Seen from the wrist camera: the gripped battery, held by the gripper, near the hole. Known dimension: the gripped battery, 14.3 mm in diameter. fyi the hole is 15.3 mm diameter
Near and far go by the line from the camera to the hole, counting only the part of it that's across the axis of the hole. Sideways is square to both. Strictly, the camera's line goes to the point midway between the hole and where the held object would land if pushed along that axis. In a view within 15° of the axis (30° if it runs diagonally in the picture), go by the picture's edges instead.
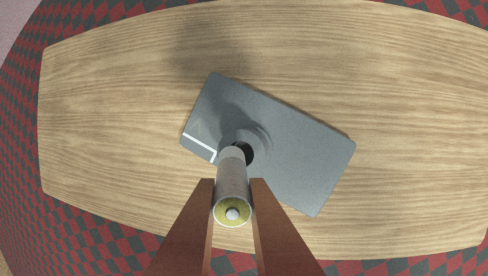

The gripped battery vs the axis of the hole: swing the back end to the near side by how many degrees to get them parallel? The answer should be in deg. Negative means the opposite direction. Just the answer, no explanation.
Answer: -6
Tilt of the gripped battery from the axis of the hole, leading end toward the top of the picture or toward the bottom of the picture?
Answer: Up
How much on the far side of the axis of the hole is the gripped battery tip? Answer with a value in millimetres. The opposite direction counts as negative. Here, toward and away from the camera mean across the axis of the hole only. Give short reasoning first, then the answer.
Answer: Leading end at [231, 157], hole at [240, 154]
Gap along the axis ≈ 2.4 mm
Pushed straight in, it lands at [232, 157]
Its miss has a component of 7.8 px to the far side
Scale that way ≈ 1.73 px/mm
Offset = 7.8 / 1.73 = 4.5 mm
Answer: 4.5
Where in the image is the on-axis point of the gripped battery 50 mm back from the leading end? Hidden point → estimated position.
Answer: [232, 213]
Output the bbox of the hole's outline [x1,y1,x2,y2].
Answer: [227, 140, 253, 167]
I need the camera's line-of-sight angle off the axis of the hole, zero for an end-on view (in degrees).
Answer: 15°
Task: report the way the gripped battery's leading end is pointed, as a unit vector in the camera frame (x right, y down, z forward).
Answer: [-0.04, -0.31, 0.95]
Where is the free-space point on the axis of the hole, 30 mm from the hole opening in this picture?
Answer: [224, 164]
